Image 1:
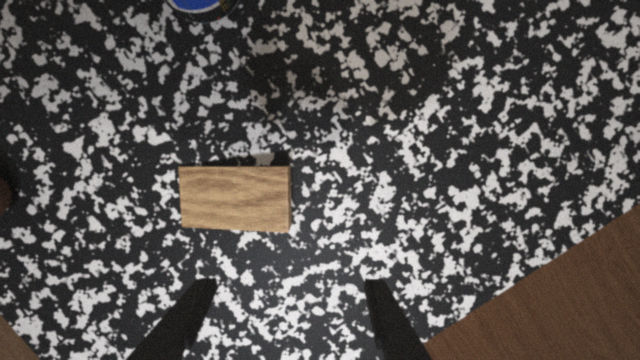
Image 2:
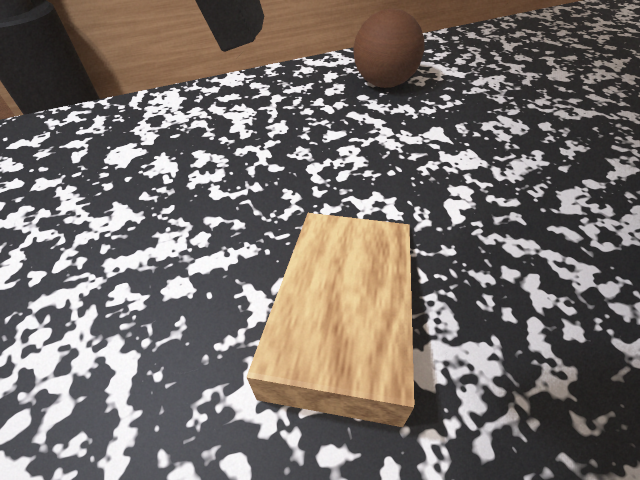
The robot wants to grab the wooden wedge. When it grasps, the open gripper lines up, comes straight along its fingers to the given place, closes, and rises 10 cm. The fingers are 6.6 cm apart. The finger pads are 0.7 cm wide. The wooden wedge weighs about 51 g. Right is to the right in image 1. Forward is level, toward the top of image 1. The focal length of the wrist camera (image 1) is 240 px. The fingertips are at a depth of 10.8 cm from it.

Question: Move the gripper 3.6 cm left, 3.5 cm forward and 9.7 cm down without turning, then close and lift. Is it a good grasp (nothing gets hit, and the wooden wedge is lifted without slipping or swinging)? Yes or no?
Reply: No
